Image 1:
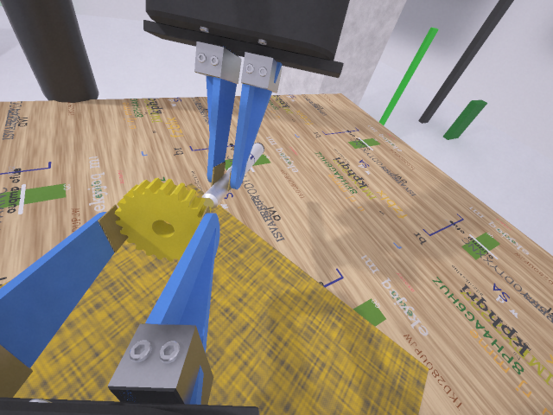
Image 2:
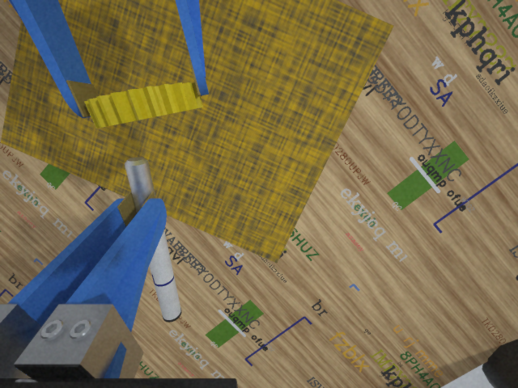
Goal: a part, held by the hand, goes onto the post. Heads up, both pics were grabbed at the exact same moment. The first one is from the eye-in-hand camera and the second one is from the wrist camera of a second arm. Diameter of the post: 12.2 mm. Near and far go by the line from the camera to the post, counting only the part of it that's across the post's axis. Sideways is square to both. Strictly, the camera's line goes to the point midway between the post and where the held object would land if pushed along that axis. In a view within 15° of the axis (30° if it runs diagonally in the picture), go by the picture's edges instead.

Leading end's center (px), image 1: (171, 216)
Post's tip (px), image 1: (208, 202)
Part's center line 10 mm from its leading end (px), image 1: (164, 226)
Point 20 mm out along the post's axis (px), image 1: (194, 218)
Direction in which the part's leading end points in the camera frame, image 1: [0.03, -0.56, 0.83]
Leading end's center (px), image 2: (153, 117)
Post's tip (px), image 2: (135, 159)
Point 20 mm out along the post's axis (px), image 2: (126, 122)
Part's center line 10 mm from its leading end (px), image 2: (146, 96)
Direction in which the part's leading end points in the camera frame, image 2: [0.18, 0.90, 0.39]
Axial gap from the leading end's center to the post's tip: 22.5 mm
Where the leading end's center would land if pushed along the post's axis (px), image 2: (160, 158)
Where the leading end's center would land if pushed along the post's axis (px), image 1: (189, 199)

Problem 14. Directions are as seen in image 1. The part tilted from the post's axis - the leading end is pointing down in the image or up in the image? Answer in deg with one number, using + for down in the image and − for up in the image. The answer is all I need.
-9.6

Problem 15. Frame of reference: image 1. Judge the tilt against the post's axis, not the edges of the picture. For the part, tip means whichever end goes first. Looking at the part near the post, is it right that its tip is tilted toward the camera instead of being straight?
No

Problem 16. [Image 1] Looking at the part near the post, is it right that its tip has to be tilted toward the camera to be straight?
Yes

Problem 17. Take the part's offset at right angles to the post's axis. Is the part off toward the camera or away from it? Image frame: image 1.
away

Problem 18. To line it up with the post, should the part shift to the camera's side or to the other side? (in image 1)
the camera's side

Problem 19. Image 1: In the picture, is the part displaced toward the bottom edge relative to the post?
No
